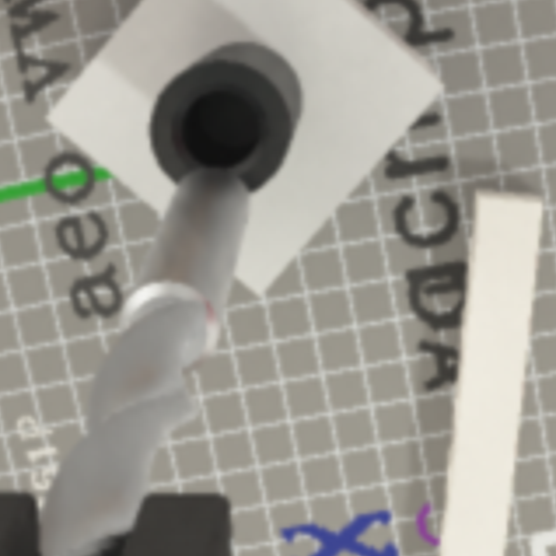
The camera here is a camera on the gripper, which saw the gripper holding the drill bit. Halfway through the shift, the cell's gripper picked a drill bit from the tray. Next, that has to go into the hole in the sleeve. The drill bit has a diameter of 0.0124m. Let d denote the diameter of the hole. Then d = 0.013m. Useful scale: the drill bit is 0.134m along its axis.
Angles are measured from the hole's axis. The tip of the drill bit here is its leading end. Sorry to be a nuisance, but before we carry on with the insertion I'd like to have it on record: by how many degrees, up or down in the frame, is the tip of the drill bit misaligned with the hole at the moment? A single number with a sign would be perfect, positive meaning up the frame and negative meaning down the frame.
+7°

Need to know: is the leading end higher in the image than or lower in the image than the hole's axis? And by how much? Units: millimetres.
10.4 mm lower

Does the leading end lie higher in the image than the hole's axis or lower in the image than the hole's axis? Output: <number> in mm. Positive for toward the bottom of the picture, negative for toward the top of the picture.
10.4

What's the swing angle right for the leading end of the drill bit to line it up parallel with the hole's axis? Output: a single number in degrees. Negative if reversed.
0
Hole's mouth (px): (219, 131)
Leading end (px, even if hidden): (211, 203)
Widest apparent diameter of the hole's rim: 80 px
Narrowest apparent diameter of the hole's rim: 78 px
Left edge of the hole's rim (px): (180, 131)
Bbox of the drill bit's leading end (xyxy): [180, 172, 243, 233]
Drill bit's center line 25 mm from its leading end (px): (196, 249)
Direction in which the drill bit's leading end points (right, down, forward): [0.01, -0.44, 0.90]

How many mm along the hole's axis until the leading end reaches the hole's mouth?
Can't tell exactly from nearly end-on: about 0 to 17 mm. A side view would settle it.
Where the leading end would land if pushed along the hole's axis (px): (217, 194)
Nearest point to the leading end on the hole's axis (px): (214, 137)
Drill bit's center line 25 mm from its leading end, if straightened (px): (196, 229)
